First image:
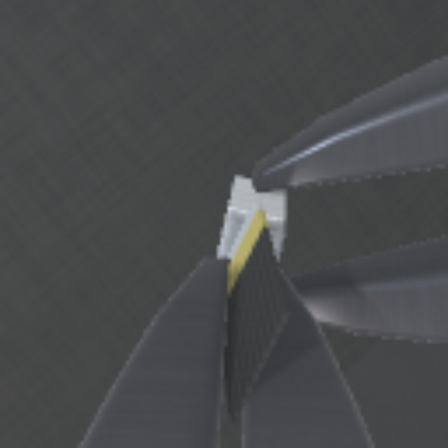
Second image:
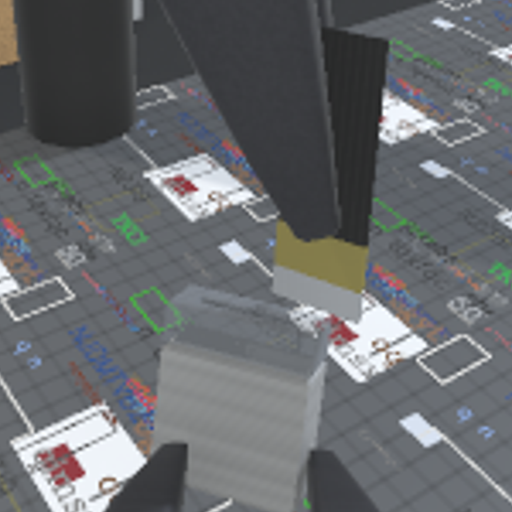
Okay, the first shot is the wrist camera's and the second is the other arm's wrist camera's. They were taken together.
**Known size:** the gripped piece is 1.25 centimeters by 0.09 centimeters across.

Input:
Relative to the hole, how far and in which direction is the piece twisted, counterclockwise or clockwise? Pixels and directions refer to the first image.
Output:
It's twisted 14° clockwise.
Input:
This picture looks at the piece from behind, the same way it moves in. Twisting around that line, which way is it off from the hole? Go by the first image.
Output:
Clockwise.
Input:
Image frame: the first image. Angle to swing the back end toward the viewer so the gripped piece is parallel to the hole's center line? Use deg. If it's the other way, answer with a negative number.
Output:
1
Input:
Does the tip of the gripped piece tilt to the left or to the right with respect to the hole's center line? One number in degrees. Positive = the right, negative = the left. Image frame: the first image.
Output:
-6
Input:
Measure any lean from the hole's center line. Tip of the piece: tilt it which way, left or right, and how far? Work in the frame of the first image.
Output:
6° to the right
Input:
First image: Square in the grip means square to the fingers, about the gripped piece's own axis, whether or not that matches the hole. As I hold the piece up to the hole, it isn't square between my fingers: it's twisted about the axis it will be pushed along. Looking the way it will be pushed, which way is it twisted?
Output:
Clockwise
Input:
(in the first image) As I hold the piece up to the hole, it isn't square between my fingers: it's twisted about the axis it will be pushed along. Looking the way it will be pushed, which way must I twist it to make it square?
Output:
Counterclockwise
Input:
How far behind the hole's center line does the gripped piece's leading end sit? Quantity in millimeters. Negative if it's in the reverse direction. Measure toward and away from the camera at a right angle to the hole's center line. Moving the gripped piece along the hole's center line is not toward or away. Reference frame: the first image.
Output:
-8
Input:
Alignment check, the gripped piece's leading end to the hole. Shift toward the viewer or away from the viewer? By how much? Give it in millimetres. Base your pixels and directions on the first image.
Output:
Away, 8 mm
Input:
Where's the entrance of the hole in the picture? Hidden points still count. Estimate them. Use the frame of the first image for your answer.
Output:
(239, 298)
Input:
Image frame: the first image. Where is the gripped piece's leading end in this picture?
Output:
(238, 242)
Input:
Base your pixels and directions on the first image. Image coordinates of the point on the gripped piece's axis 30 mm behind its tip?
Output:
(255, 343)
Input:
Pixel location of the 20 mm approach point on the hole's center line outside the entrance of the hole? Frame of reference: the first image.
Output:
(232, 363)
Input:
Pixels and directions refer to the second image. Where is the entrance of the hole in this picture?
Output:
(249, 310)
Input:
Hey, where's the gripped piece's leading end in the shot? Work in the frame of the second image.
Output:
(315, 306)
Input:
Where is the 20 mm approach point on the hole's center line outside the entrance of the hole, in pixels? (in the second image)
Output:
(268, 157)
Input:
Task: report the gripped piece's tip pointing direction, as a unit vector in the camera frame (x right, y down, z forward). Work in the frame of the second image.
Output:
[-0.07, 0.97, 0.24]
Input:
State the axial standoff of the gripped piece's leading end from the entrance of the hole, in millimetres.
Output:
2 mm
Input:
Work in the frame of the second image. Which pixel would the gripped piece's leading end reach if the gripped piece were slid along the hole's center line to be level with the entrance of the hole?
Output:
(313, 320)
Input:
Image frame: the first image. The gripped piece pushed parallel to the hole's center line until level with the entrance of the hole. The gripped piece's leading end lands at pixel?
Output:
(238, 237)
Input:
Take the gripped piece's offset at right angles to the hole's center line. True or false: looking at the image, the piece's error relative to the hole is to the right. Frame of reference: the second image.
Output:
True
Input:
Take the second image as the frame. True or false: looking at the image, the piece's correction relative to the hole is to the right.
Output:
False
